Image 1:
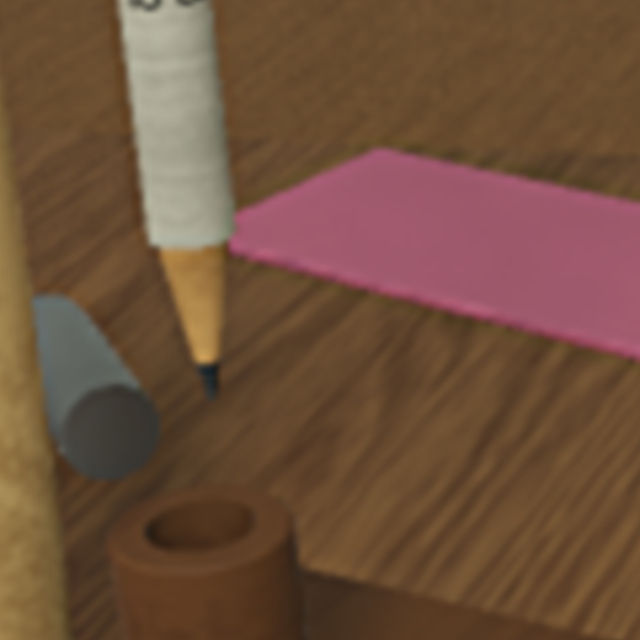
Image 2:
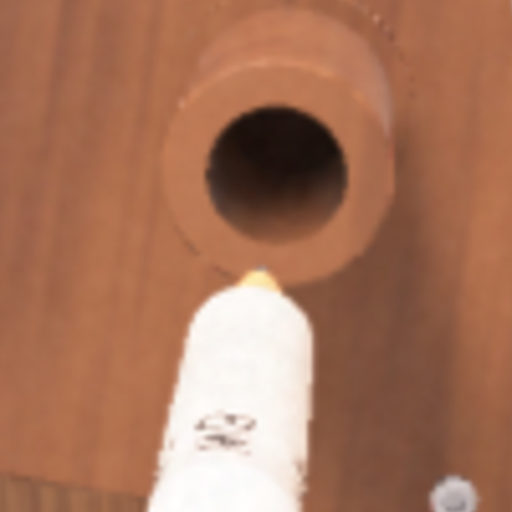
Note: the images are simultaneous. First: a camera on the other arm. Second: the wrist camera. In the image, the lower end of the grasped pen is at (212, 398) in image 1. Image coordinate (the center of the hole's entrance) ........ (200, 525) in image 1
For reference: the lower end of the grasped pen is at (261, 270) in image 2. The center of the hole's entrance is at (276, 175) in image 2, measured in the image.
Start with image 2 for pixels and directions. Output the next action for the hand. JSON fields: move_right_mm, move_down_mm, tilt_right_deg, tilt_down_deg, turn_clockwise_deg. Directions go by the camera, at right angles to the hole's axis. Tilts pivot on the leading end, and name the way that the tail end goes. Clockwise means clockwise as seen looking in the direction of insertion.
{"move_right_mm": 0.6, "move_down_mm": -4.5, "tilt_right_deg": 0, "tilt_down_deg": -2, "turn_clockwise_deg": 0}
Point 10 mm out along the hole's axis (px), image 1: (187, 433)
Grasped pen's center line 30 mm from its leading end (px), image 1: (177, 103)
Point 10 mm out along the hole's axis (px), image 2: (271, 205)
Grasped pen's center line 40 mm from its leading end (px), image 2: (230, 482)
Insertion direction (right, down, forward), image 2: [0.07, -0.11, 0.99]
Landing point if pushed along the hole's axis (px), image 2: (269, 231)
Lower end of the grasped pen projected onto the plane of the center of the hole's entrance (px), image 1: (226, 505)
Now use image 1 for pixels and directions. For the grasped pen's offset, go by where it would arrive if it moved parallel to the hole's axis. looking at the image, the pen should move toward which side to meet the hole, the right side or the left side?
the left side
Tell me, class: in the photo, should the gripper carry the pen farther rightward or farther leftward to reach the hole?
It should carry it farther leftward.
